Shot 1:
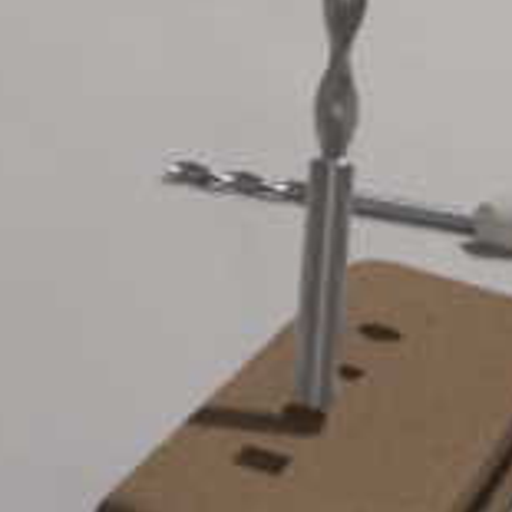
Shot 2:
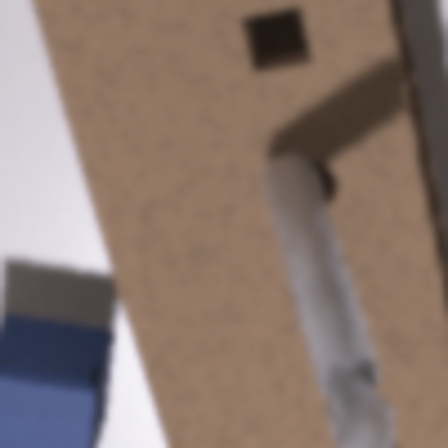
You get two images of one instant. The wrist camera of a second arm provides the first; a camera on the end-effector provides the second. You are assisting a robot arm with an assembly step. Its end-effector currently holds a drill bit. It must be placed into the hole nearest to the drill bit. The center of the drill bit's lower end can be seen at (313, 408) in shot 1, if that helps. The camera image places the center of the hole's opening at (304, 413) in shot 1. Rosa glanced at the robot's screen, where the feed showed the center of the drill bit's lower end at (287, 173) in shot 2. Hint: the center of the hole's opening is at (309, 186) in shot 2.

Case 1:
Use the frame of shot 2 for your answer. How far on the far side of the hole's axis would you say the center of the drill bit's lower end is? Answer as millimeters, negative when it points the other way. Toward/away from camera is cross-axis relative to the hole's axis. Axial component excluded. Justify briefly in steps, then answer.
Shot 2: leading end at (287, 173), hole at (309, 186)
Shot 1: leading end at (313, 408), hole at (304, 413)
Let g be the gap along the axis, d the offset away from shot 2's camera, and s the offset to the right in shot 2
s ≈ -2.8 mm
In shot 2 it looks -1.0 mm out along the axis: 0.4 g + 0.92 d + 0.02 s = -1.0
In shot 1 it looks 0.9 mm out along the axis: 0.91 g + 0.33 d + 0.24 s = 0.9
Solving: g = 2.5 mm, d = -2.1 mm
Answer: -2.1
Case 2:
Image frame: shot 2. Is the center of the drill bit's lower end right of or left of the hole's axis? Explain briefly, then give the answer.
Leading end at (287, 173), hole at (309, 186)
Gap along the axis ≈ 2.4 mm
Pushed straight in, it lands at (289, 165)
Its miss has a component of 24.1 px left
Scale that way ≈ 8.73 px/mm
Offset = 24.1 / 8.73 = 2.8 mm
Answer: left
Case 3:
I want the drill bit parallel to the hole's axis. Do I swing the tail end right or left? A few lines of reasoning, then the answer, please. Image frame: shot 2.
Leading end at (287, 173)
30 mm back along its center line: (342, 355)
If it were straight, that would be at (262, 293)
The difference has a component of 91.5 px right
At about 10.21 px/mm, that's 91.5 / 10.21 = 9.0 mm
Its tail end leans asin(9.0 / 30) = 17° that way, so its leading end points left
Answer: left
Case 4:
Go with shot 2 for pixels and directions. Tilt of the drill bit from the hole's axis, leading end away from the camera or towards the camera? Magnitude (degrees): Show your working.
Leading end at (287, 173)
30 mm back along its center line: (342, 355)
If it were straight, that would be at (262, 293)
The difference has a component of 56.5 px away from the camera
At about 8.96 px/mm, that's 56.5 / 8.96 = 6.3 mm
Its tail end leans asin(6.3 / 30) = 12° that way, so its leading end points towards the camera
Answer: towards, 12 degrees
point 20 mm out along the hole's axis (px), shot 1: (330, 280)
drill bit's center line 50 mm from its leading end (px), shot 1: (341, 43)
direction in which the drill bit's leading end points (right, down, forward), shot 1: [-0.08, 1.00, 0.02]
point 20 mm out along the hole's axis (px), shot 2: (296, 261)
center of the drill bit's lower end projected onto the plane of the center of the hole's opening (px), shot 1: (310, 424)
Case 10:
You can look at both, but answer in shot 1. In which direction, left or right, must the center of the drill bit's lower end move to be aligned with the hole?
left
